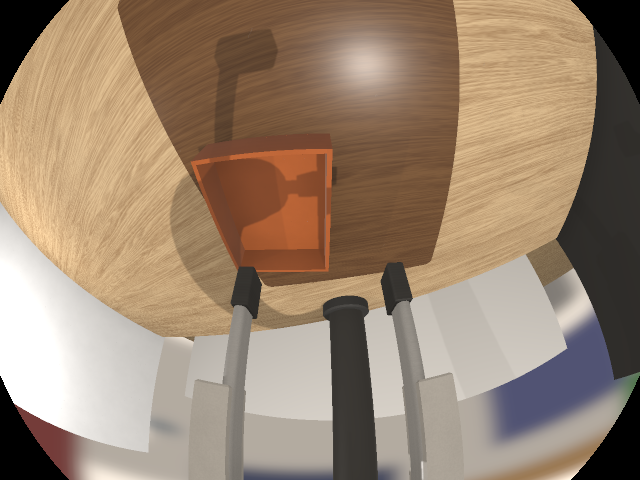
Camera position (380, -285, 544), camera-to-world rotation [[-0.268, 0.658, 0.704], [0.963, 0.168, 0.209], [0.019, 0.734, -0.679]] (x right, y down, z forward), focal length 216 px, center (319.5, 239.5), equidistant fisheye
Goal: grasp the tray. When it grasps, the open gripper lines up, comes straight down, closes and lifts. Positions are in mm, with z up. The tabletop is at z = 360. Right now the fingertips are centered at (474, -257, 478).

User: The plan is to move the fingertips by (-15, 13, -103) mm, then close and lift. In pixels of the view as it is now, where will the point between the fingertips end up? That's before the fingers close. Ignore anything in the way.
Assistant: (337, 165)

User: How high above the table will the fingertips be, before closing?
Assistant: 15 mm

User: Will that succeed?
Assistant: Yes.

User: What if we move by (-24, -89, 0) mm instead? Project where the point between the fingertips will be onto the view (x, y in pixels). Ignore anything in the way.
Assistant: (154, 215)

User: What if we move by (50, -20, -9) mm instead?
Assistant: (276, 296)

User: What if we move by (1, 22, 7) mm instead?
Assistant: (359, 291)

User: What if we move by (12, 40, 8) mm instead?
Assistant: (377, 303)

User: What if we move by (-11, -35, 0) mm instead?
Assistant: (258, 252)

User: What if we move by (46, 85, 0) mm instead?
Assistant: (402, 315)

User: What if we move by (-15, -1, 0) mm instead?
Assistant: (327, 258)

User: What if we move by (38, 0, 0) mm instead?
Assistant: (305, 304)
